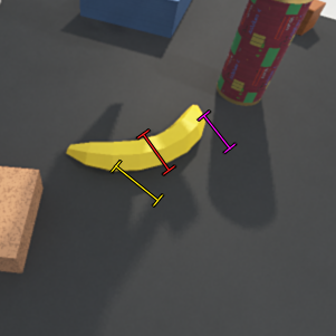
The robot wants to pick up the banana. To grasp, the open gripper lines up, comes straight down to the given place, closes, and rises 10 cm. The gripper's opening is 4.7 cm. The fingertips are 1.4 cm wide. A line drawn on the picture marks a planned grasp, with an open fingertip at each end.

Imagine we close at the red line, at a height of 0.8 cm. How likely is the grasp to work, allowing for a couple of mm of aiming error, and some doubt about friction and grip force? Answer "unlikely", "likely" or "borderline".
likely
